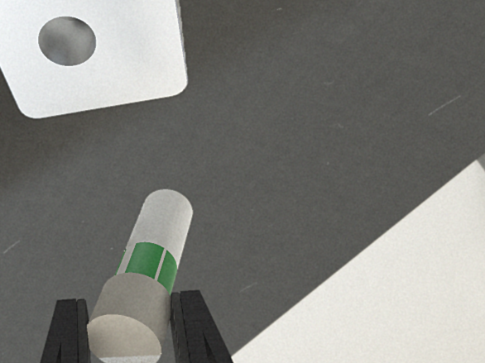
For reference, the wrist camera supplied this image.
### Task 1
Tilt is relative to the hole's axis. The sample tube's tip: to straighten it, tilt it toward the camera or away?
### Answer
Toward, by 17°.
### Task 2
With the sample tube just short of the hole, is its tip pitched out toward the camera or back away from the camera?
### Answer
Back away from the camera
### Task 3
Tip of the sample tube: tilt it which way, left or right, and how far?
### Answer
15° to the left
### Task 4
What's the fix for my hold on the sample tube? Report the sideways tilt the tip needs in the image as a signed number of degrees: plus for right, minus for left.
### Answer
-15°
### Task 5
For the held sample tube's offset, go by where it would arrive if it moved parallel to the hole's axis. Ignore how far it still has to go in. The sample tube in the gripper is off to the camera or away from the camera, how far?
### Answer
Away from the camera, 27 mm.
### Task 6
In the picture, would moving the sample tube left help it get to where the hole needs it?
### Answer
Yes
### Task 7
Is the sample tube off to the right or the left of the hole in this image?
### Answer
The right
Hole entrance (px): x=67, y=42
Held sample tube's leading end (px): x=168, y=208
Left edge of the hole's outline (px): x=38, y=42
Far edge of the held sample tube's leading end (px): x=165, y=225
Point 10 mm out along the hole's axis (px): x=64, y=67
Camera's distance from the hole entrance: 14.8 cm
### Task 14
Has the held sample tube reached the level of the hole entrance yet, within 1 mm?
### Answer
No
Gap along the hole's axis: 31 mm
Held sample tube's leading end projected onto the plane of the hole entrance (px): x=163, y=123
